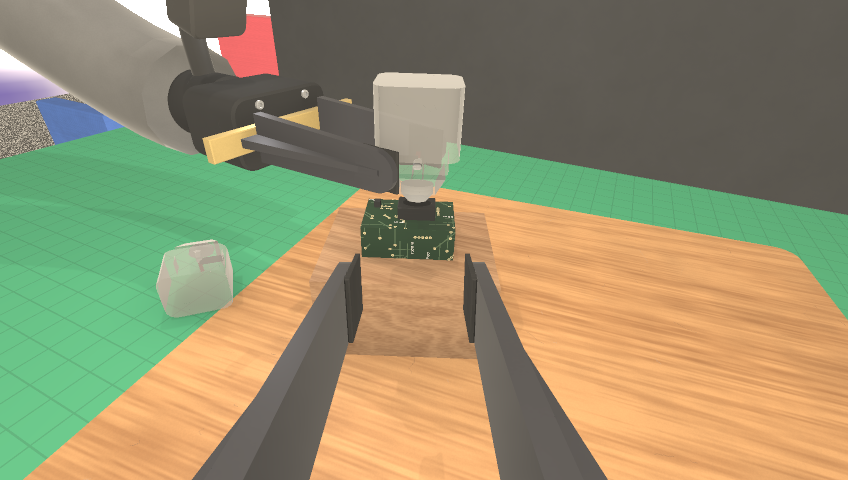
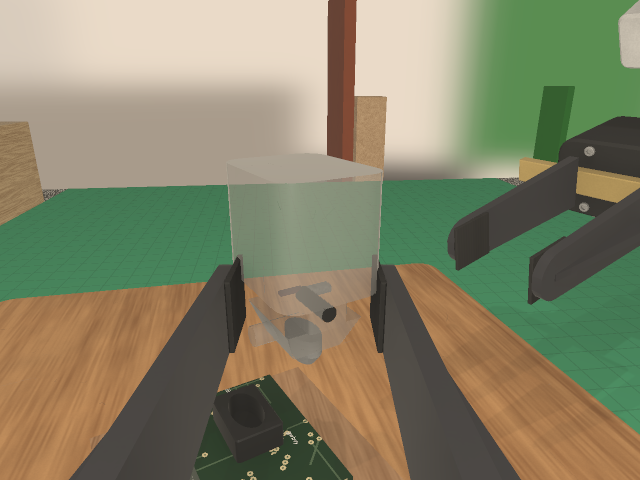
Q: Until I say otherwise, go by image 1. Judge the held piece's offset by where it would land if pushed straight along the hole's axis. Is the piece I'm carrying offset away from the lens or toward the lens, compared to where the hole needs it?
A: It's offset toward the lens.
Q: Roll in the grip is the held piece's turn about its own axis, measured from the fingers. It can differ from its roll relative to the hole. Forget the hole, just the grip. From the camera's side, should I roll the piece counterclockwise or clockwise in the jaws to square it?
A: clockwise
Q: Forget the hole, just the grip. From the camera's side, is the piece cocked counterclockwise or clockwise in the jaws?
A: counterclockwise
